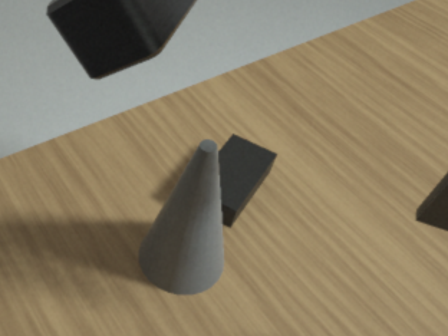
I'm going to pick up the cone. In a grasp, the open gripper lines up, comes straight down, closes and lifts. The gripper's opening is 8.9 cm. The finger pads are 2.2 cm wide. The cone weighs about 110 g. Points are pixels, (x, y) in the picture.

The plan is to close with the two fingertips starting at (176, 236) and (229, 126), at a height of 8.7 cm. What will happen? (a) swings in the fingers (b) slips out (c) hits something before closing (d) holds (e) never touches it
d
